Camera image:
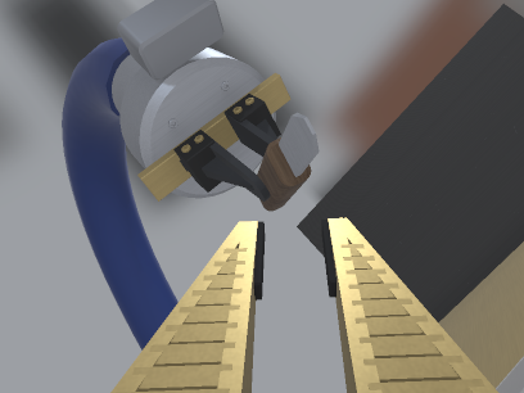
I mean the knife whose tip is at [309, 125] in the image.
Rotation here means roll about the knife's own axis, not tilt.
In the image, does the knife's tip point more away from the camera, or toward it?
Toward
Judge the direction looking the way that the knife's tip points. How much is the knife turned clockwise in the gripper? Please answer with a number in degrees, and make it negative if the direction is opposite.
-13.2
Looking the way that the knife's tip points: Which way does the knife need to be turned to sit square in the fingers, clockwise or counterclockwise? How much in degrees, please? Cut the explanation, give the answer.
Clockwise, 13.2°
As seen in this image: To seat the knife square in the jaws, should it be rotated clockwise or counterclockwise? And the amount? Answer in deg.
Counterclockwise, 13.2°
